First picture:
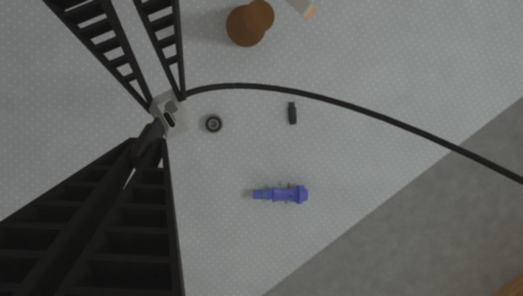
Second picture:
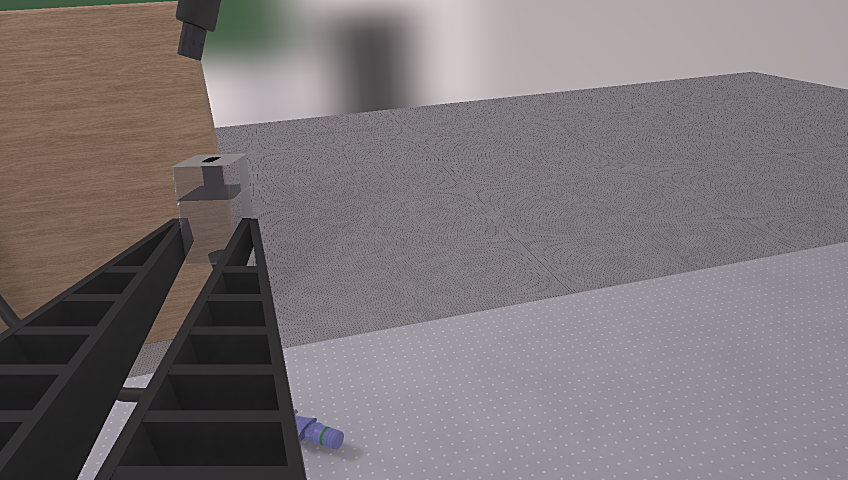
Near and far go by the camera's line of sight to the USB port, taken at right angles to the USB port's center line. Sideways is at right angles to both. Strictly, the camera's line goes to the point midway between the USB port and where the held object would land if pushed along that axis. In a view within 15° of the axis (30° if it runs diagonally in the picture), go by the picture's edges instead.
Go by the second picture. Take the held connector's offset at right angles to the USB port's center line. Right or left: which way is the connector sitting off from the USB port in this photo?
left
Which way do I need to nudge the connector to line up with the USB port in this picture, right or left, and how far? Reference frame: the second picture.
Right, 1.8 mm
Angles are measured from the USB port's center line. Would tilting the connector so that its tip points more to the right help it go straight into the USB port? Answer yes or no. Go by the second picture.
yes
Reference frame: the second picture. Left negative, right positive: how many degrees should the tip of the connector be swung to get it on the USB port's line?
18°
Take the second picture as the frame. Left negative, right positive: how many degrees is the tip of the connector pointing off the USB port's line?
-18°
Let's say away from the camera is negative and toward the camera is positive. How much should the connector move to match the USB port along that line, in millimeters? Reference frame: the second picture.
-5.4 mm
